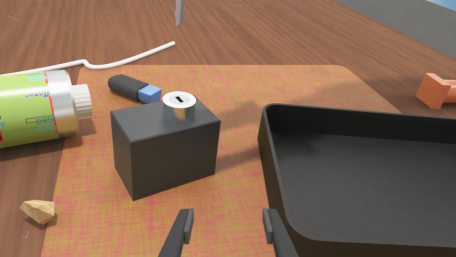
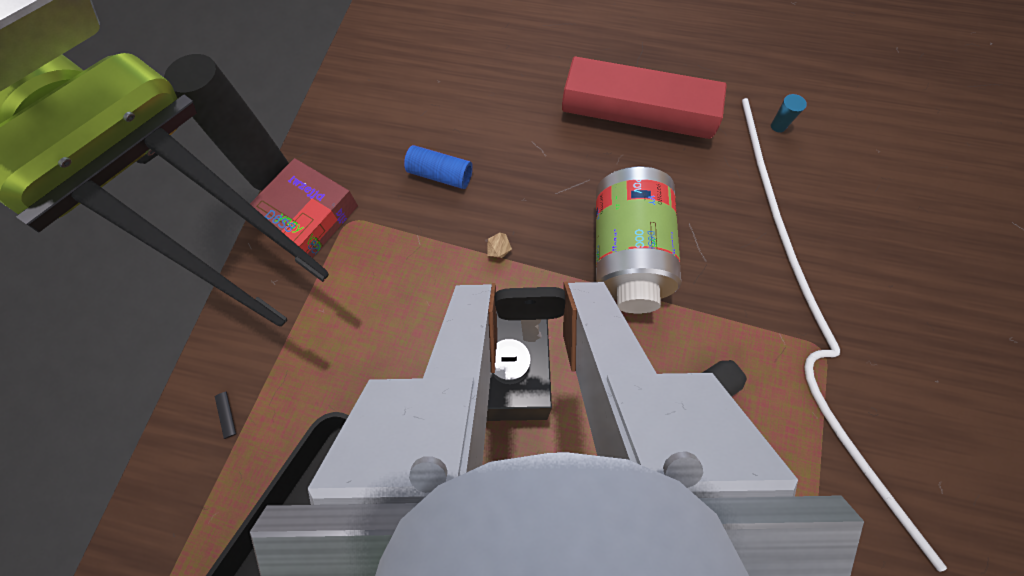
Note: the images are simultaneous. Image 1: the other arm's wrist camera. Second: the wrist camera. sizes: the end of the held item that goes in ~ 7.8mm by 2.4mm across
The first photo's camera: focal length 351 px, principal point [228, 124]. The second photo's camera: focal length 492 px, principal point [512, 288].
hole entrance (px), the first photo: [179, 99]
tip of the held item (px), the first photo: [178, 25]
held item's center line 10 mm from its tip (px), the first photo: [179, 9]
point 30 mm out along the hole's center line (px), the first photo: [181, 55]
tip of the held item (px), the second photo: [532, 339]
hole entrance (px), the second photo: [509, 359]
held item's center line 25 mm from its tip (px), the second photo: [531, 321]
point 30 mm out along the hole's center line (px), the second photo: [507, 343]
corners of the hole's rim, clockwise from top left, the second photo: [501, 356], [517, 356], [517, 361], [501, 362]
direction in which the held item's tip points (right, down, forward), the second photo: [0.06, 0.37, 0.93]
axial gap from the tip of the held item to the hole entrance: 44.8 mm
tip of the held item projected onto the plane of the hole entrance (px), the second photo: [530, 364]
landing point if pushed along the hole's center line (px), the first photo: [175, 91]
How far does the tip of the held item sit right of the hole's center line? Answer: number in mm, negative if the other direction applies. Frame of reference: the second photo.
+11.0
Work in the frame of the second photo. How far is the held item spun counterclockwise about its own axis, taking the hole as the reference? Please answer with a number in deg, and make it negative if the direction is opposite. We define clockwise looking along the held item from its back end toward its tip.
0
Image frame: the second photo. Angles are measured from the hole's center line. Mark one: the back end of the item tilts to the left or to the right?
left
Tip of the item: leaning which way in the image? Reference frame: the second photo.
Right
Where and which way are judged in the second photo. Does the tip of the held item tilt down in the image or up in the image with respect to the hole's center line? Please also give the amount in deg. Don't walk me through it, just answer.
0°
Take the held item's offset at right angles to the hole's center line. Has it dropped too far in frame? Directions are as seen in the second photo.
Yes
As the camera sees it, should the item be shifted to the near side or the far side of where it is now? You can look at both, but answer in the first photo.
the near side
